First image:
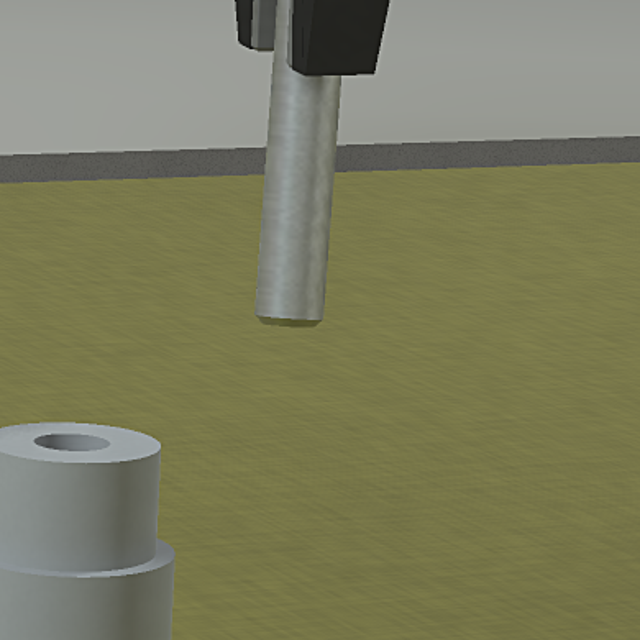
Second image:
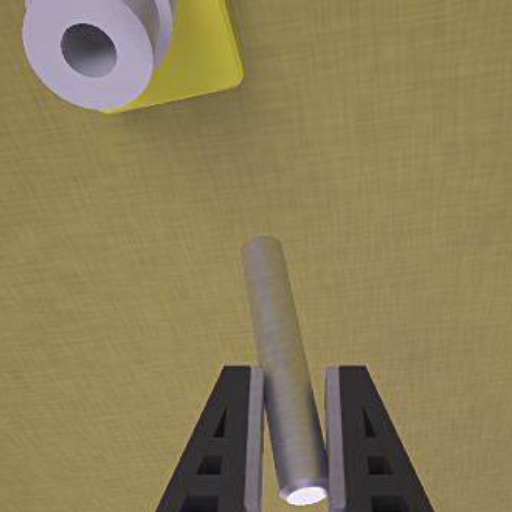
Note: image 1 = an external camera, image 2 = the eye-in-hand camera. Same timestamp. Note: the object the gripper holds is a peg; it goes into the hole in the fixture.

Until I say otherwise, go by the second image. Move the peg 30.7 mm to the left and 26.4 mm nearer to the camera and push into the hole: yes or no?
No. Swing the peg's tail end 7.7° to the left and 2.1° nearer to the camera, pivoting on its tip. Then make that move, and push it straight in.
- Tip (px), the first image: (288, 325)
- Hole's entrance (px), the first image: (72, 442)
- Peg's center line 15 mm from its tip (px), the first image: (298, 190)
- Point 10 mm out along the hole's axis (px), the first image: (75, 347)
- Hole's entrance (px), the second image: (89, 51)
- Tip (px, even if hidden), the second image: (260, 247)
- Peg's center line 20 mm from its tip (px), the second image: (277, 334)
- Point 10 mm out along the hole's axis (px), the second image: (77, 86)
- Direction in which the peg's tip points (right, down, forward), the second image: [-0.16, -0.82, 0.55]
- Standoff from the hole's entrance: 6.9 mm
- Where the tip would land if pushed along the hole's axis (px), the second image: (260, 223)
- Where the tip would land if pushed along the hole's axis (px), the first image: (284, 385)
